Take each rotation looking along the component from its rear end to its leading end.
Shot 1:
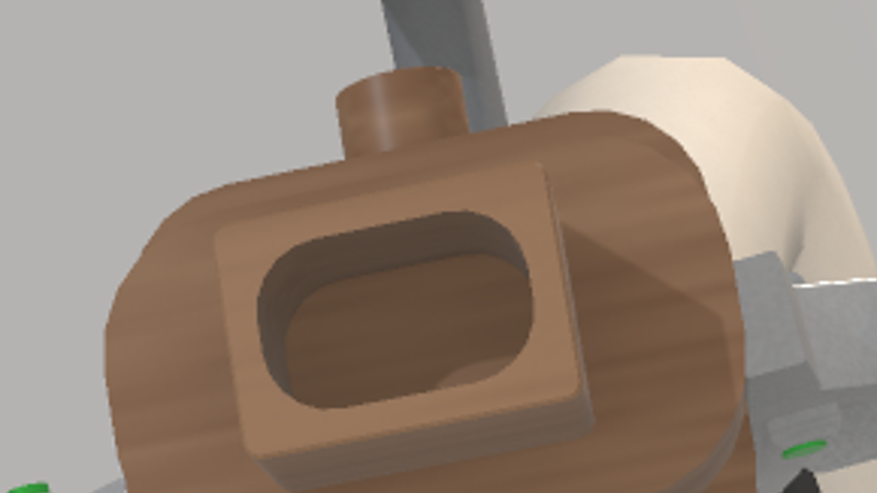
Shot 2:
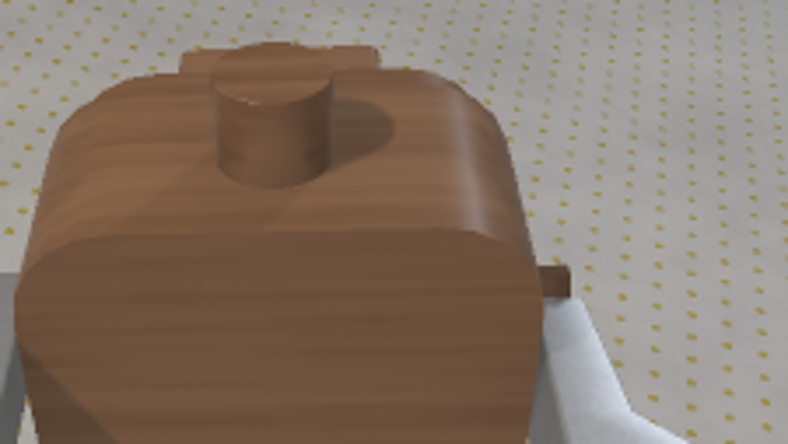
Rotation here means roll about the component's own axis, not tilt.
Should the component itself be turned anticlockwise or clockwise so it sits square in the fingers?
Clockwise
